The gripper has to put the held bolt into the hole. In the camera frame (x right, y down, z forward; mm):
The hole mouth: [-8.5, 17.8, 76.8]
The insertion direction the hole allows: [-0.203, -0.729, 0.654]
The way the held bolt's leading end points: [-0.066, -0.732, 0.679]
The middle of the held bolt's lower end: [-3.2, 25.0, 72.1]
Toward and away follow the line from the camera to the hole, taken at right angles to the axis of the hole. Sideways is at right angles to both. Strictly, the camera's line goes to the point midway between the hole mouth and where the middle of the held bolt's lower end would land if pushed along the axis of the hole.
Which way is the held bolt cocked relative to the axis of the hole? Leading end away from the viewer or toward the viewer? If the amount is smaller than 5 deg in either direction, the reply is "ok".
ok
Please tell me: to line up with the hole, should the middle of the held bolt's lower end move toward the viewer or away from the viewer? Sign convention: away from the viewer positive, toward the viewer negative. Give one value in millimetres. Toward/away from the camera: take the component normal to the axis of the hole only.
-1.3
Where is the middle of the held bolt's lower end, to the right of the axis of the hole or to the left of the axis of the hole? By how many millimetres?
Right, 3.4 mm
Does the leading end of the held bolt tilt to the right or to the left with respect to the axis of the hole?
Right
